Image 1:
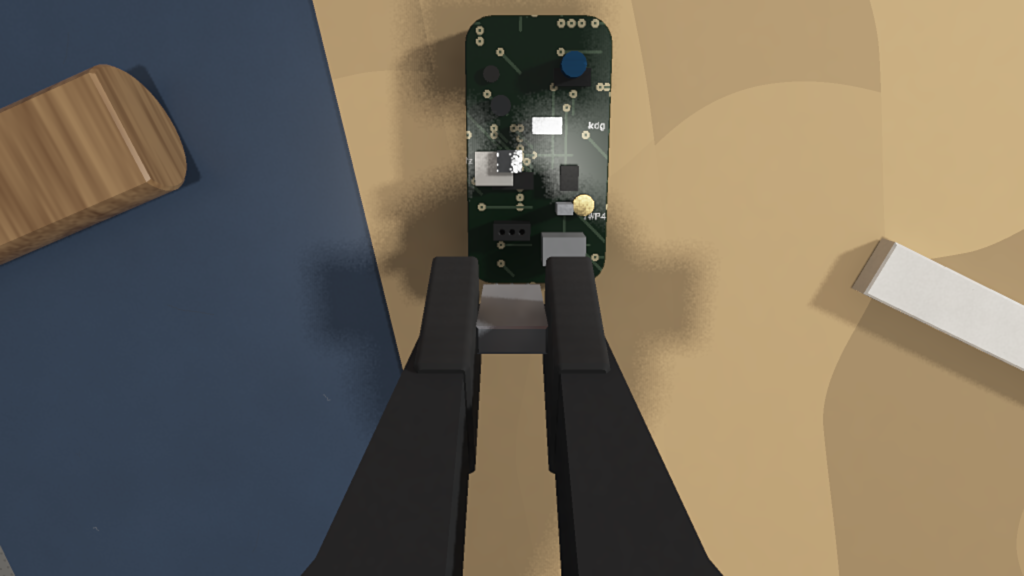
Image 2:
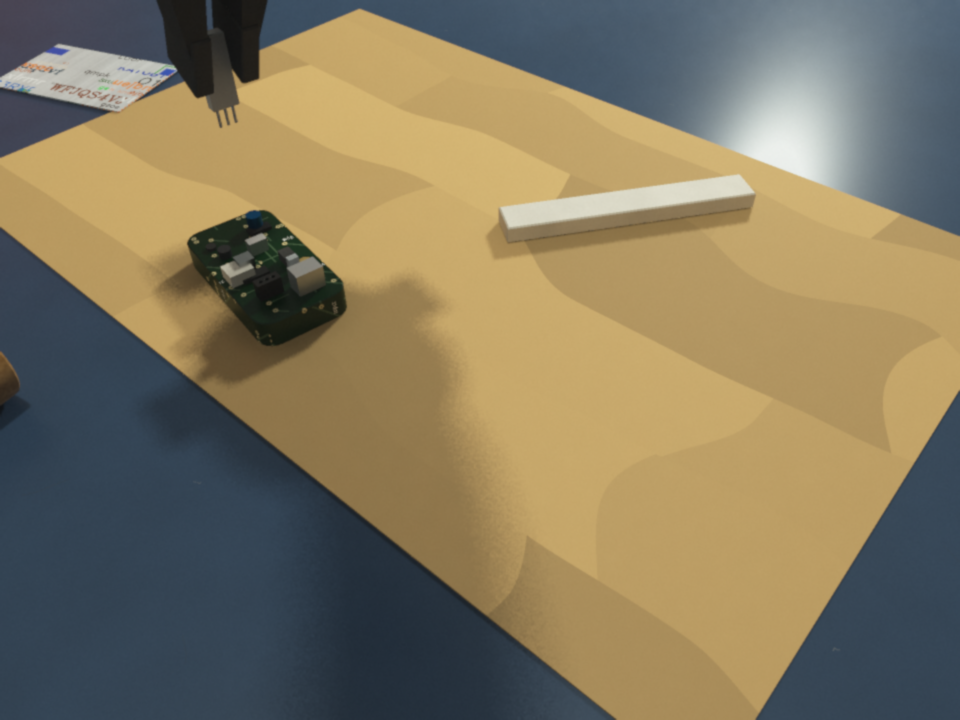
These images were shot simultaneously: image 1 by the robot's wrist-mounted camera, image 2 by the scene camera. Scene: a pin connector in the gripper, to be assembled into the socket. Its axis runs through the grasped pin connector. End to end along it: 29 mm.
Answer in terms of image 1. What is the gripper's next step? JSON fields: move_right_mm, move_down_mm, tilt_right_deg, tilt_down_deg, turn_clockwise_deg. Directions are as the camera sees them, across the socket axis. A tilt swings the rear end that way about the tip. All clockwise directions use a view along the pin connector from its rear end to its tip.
{"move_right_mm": 0.0, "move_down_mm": 0.1, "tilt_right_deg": 0, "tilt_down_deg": 0, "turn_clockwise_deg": 0}

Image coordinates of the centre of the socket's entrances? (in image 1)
(511, 232)

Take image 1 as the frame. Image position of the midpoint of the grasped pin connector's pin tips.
(511, 286)

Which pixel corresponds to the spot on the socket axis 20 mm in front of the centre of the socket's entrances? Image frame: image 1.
(511, 245)

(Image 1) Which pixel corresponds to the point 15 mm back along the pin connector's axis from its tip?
(511, 310)

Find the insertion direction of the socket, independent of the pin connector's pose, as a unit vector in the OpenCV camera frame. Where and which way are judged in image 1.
[0.00, -0.23, 0.97]

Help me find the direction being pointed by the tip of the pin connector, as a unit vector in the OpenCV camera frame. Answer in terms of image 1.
[0.00, -0.23, 0.97]

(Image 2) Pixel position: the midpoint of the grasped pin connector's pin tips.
(228, 124)

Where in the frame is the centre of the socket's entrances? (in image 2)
(266, 279)

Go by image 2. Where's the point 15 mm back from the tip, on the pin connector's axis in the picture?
(217, 78)

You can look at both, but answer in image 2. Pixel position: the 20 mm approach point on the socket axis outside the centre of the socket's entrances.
(255, 234)

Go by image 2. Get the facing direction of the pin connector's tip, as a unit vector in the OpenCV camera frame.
[0.00, 0.71, 0.70]

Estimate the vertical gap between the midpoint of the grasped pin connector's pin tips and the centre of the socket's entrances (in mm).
61.6

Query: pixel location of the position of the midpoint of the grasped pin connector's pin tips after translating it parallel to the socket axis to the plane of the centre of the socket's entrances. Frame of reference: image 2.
(266, 278)

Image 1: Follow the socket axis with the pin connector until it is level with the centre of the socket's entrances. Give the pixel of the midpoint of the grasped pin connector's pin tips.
(511, 231)
